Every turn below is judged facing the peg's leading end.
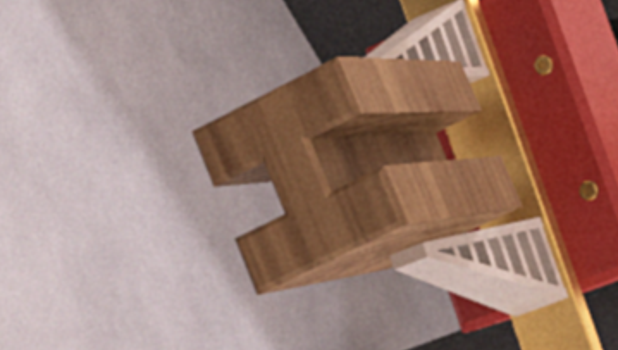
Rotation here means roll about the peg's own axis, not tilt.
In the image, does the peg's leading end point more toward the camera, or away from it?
toward

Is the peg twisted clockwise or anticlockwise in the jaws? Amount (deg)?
anticlockwise, 4.0°
